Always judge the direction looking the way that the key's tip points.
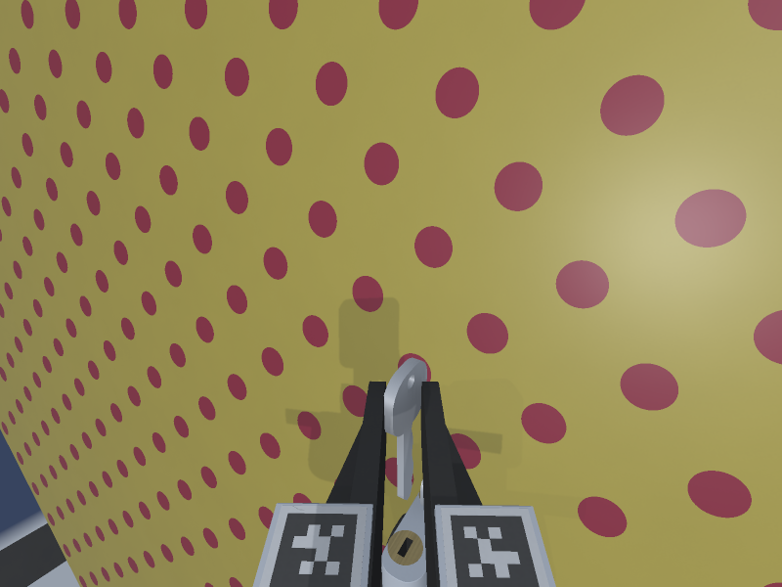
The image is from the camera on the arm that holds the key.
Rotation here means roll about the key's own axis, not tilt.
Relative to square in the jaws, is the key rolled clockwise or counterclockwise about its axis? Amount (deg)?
Clockwise, 29°
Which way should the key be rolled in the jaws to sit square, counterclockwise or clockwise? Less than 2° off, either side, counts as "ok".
Counterclockwise
